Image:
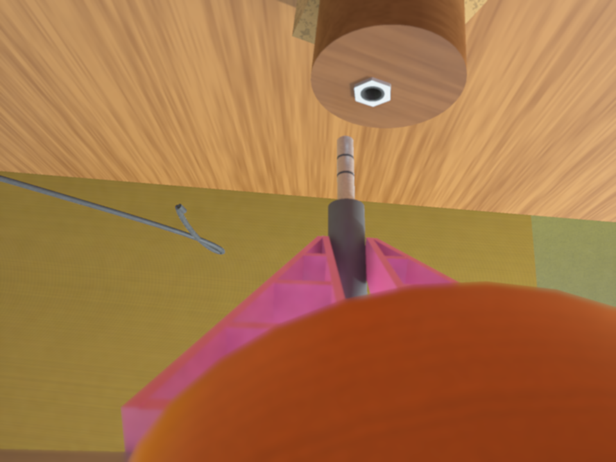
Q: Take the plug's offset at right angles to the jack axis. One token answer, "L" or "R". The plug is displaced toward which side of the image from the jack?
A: L
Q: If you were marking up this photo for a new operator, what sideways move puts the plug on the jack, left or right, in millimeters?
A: Right, 9.0 mm
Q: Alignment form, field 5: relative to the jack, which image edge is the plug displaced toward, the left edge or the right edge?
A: Left edge
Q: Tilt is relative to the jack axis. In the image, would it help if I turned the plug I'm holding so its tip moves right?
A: Yes
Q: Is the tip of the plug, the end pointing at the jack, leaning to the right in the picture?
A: No
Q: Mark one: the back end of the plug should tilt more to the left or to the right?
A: left
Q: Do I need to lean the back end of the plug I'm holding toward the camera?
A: No.
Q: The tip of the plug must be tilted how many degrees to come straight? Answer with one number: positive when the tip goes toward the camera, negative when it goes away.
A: +4°
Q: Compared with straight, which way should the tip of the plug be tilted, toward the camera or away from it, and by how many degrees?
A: Toward the camera, 4°
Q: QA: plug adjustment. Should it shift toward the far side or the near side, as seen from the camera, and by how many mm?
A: Near side, 19.2 mm
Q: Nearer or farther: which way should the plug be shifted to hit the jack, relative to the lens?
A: Nearer
